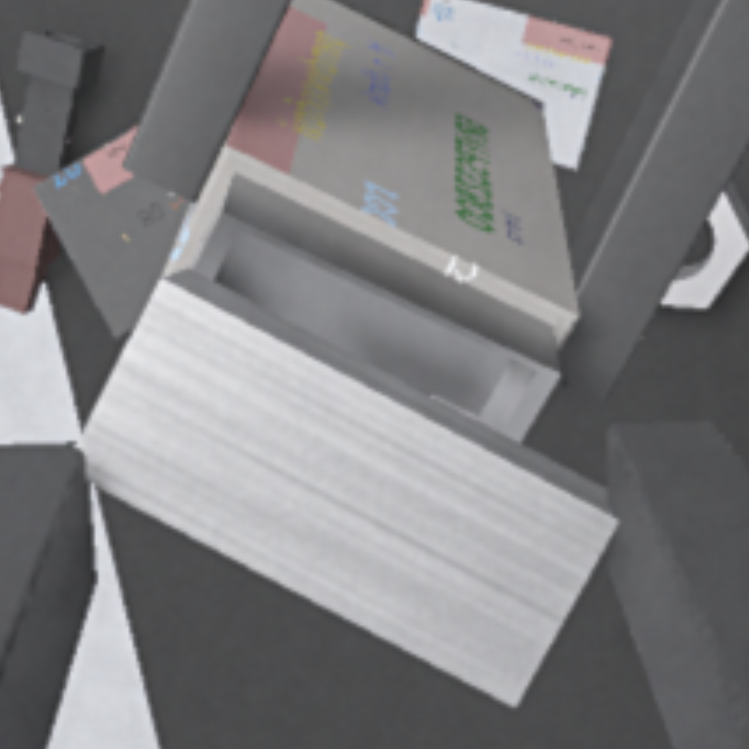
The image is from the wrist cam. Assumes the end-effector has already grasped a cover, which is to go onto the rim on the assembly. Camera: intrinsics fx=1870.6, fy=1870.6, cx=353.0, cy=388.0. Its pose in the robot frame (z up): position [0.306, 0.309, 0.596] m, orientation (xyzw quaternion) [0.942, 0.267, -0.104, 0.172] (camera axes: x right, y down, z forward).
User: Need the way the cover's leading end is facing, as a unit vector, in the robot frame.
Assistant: [-0.12, -0.25, -0.96]

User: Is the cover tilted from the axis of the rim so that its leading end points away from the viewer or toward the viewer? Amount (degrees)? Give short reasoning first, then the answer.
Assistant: Leading end at [351, 465]
10 mm back along its center line: [344, 483]
If it were straight, that would be at [345, 513]
The difference has a component of 28.2 px toward the viewer
At about 9.77 px/mm, that's 28.2 / 9.77 = 2.9 mm
Its tail end leans asin(2.9 / 10) = 17° that way, so its leading end points away from the viewer
=> 17° away

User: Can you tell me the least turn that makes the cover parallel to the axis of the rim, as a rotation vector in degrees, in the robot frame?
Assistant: [14, 9, -4]

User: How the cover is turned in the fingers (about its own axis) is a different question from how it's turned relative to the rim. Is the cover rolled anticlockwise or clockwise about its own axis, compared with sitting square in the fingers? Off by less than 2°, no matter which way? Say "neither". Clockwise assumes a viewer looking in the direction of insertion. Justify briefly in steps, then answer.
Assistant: Across its leading end, its midline runs from [143, 355] to [558, 574]
Square in the fingers, that would run from [118, 470] to [587, 459]
So it's rolled about 30° clockwise
=> clockwise
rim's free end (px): [362, 351]
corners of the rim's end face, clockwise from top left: [221, 211], [560, 374], [496, 482], [164, 327]
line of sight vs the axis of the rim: 23°
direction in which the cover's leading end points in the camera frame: [0.06, -0.12, 0.99]
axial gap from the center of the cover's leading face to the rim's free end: 27.6 mm
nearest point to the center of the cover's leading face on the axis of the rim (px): [350, 463]
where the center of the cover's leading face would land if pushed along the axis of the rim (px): [362, 352]
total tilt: 17°
